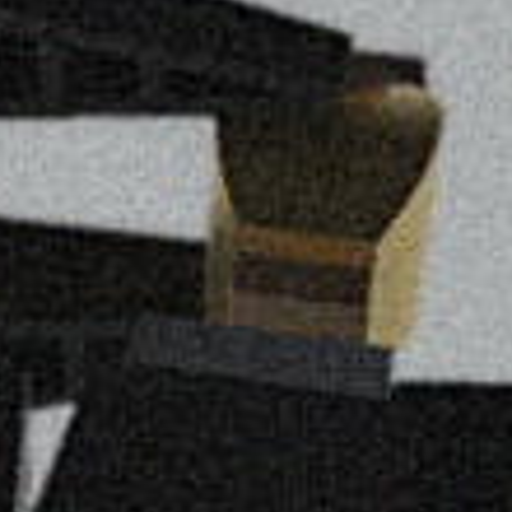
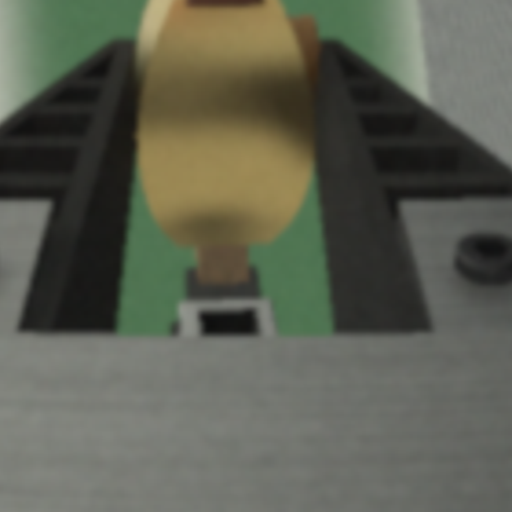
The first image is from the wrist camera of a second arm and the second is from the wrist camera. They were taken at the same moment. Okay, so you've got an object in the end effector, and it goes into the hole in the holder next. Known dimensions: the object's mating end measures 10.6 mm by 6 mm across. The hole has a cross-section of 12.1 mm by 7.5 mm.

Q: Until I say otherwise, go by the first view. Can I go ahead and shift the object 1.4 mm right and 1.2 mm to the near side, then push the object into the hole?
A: No. That move goes the wrong way. Move the object 1.4 mm left and 1.2 mm to the near side. Then slide it straight in.
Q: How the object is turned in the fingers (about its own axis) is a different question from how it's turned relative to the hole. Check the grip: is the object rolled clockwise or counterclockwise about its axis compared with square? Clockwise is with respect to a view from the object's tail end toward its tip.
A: counterclockwise
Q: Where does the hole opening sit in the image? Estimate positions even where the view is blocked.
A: (260, 402)
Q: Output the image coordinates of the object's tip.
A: (294, 331)
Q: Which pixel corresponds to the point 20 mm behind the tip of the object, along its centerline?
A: (318, 209)
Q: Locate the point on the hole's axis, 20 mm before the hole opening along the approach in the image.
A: (290, 259)
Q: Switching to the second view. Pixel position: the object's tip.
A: (220, 259)
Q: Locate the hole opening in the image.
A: (231, 337)
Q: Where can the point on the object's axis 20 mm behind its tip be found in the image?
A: (220, 115)
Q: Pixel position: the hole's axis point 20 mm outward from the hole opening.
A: (232, 206)
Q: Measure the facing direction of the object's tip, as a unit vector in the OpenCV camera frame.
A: [0.00, 0.91, 0.42]
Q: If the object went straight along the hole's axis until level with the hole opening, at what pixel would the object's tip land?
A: (220, 332)
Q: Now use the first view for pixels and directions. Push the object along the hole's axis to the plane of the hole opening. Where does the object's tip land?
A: (277, 420)
